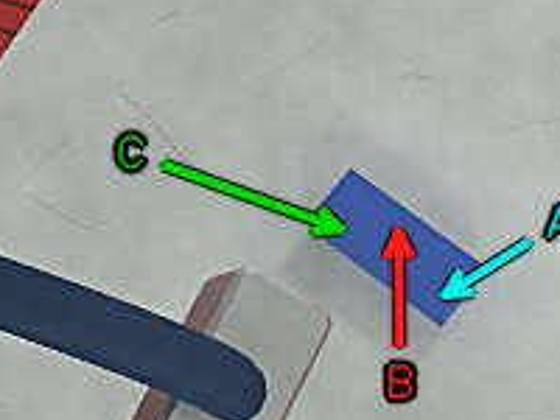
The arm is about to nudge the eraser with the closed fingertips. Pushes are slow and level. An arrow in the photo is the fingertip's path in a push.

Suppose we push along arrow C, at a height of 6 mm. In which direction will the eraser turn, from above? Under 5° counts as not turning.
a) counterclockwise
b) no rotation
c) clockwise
b
